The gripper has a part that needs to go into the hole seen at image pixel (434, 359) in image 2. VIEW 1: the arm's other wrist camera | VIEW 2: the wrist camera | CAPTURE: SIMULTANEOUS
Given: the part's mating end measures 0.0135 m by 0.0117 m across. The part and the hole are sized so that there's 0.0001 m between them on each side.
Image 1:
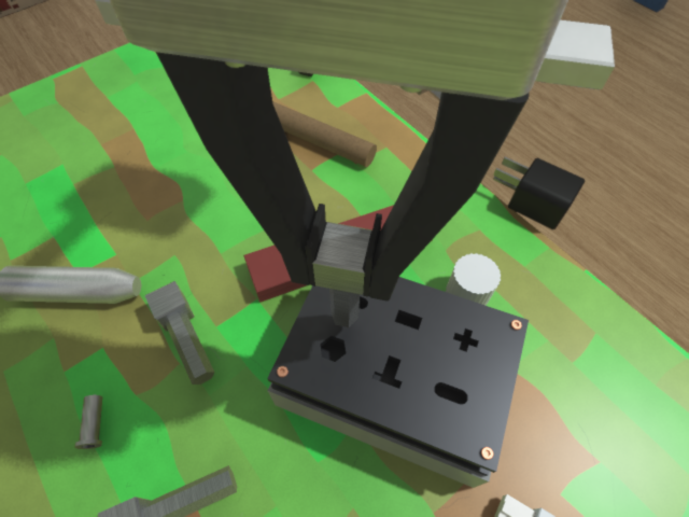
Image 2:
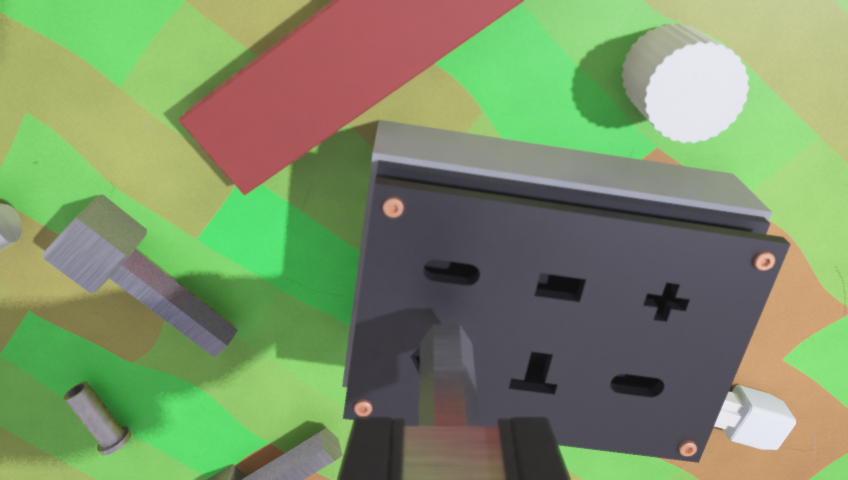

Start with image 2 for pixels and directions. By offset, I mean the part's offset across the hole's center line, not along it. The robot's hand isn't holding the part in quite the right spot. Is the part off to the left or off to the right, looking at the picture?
It's off to the right.

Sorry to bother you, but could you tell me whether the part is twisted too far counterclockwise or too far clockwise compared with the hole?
Counterclockwise

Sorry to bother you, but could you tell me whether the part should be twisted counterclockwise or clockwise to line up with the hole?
Clockwise

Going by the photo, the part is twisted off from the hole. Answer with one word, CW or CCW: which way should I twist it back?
CW

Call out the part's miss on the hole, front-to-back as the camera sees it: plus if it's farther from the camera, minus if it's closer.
-13.4 mm

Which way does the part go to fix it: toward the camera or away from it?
Away from the camera, 13.4 mm.

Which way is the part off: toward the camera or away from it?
Toward the camera, 13.4 mm.
